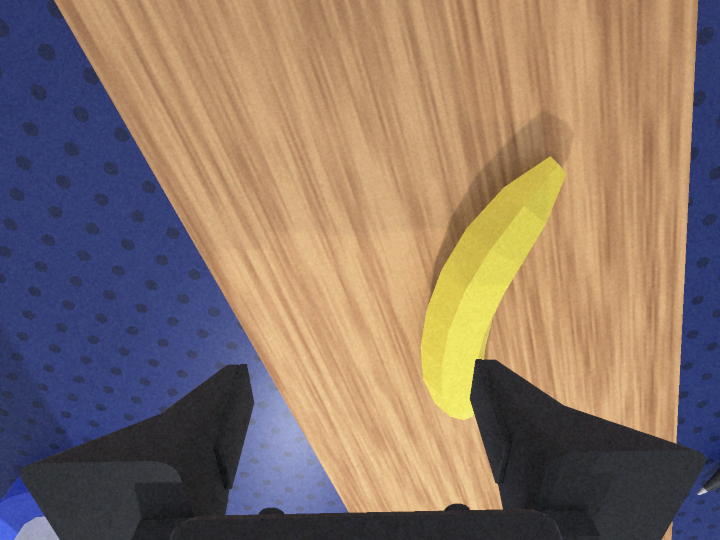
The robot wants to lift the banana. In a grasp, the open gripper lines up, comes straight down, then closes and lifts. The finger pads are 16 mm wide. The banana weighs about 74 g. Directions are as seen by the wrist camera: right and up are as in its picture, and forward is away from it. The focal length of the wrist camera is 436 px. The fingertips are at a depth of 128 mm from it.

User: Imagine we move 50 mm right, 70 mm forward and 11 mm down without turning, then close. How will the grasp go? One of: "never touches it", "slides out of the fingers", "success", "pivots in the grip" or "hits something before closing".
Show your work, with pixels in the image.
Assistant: Open fingertips: [399, 367] and [542, 365]
Their height above the table: 34 mm
Way in: clear.
Between the pads: nothing. They close 5 mm short of it.
Answer: never touches it
